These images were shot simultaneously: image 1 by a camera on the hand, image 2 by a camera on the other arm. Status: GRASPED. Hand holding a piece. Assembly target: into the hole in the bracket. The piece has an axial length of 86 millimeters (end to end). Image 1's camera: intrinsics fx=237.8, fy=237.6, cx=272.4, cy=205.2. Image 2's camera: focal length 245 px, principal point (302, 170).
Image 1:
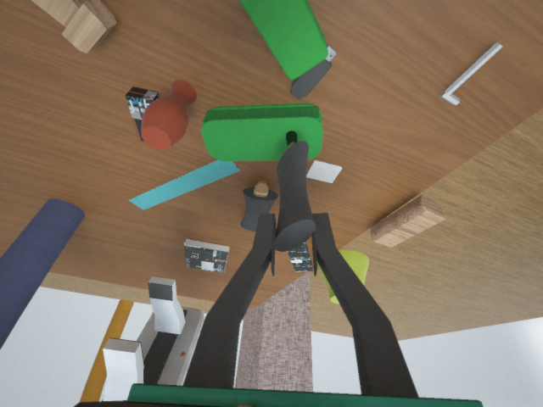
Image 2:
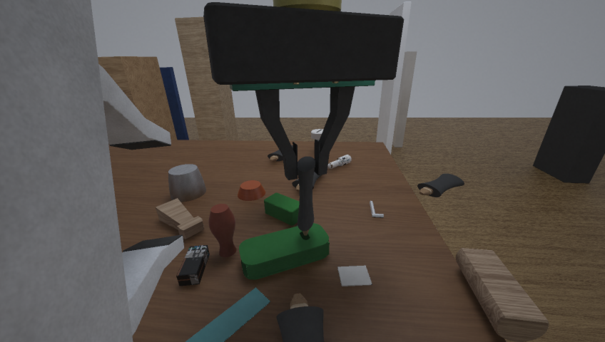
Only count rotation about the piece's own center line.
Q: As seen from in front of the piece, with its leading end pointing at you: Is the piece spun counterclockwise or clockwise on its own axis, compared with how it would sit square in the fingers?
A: counterclockwise
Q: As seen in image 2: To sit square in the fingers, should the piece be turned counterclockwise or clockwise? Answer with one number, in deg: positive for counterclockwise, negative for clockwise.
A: +28.3
